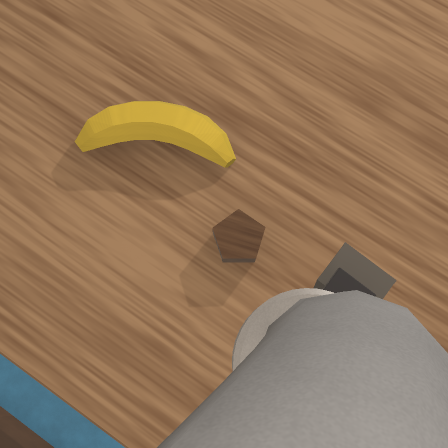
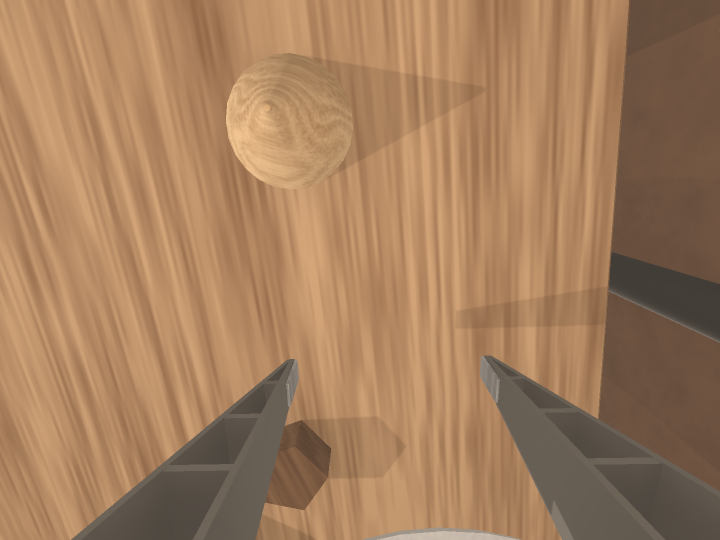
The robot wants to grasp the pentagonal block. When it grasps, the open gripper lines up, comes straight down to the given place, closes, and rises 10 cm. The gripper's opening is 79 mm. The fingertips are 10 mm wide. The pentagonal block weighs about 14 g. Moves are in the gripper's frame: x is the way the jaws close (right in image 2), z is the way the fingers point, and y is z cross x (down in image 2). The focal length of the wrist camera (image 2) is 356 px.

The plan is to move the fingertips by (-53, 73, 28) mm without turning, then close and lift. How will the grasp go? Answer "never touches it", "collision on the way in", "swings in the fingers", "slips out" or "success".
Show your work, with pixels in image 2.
Open fingertips: (221, 461) and (361, 459)
Their height above the table: 10 mm
Way in: clear.
The fingers overlap it by 11 mm from their tips.
Width at the pads: 39 mm
Once gripped, the pads press on it head-on.
Weight: about 14 g
Center of mass: (291, 464), 3 mm horizontally from the middle of where it's gripped
The pads can hold that.
Answer: success

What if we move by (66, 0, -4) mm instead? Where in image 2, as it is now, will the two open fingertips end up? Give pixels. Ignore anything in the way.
(452, 371) and (641, 368)

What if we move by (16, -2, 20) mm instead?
(338, 344) and (501, 341)

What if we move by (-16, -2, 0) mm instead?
(261, 366) and (443, 362)

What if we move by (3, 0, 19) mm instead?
(311, 349) and (474, 346)

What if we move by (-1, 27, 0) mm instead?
(300, 423) and (474, 420)

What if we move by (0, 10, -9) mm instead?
(296, 401) and (485, 398)
